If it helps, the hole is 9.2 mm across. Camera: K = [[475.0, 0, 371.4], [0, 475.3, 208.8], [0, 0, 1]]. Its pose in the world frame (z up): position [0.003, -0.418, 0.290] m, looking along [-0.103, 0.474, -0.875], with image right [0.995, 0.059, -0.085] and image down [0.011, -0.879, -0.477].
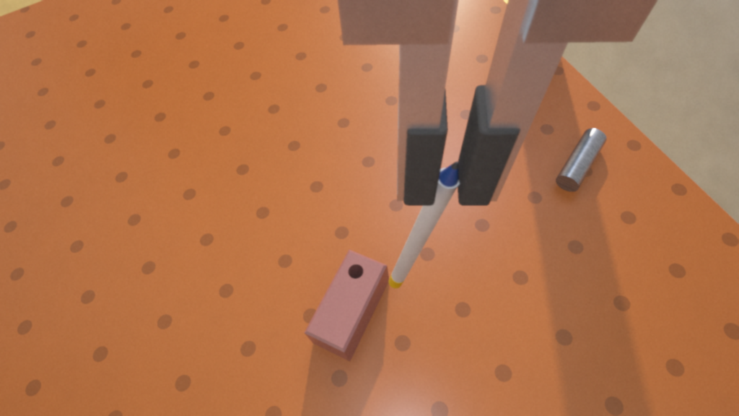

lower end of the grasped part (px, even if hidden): (395, 282)
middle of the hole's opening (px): (355, 271)
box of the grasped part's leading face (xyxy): [390, 277, 400, 287]
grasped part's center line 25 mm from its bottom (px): (401, 269)
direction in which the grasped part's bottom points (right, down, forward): [-0.09, 0.41, 0.91]
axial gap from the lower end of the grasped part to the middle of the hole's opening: 9.0 mm
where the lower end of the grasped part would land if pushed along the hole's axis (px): (395, 287)
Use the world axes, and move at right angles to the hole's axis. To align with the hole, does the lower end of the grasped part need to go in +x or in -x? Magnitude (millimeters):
-x, 24.1 mm
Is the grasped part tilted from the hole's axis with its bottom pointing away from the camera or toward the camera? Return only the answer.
away
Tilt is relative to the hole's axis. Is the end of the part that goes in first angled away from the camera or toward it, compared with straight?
away
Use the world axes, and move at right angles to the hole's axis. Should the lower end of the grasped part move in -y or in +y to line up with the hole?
+y
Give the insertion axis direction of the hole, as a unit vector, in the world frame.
[0.00, 0.00, -1.00]
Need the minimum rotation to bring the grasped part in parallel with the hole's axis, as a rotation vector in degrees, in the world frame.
[-4, -10, 0]
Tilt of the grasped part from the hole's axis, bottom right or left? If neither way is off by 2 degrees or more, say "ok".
left
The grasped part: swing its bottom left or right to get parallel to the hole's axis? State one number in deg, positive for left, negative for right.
-9
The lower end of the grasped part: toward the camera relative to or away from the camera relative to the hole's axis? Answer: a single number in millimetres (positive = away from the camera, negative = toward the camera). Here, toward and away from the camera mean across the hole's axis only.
-15.4
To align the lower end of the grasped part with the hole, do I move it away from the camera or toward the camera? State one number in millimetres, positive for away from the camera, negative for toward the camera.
15.4
